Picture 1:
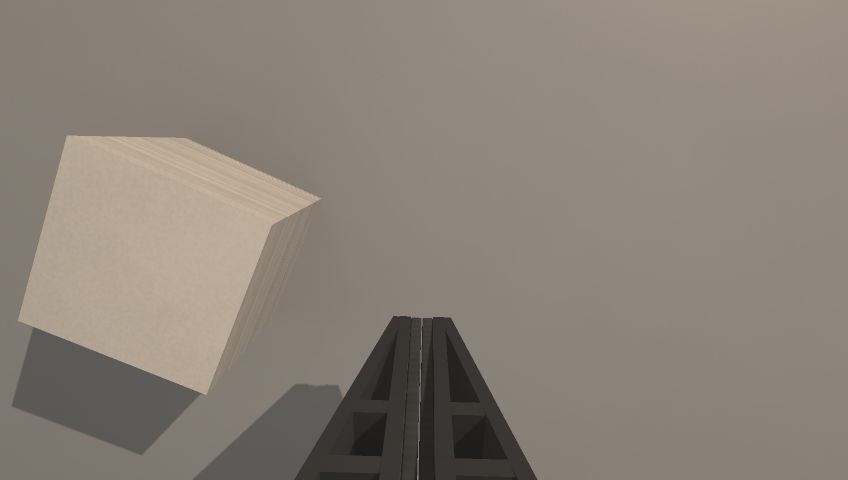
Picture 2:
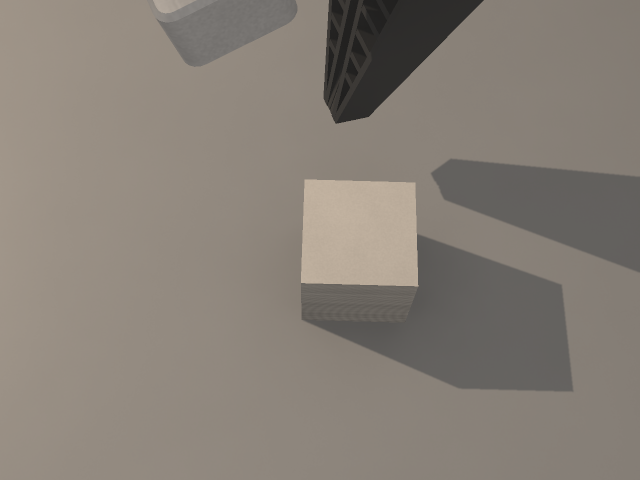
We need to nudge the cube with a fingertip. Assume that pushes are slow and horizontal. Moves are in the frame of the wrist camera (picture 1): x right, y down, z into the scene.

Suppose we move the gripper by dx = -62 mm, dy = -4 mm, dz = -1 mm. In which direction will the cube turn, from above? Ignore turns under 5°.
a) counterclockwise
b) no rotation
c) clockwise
c

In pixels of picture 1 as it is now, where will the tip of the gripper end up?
(153, 324)

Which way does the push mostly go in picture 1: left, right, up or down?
left
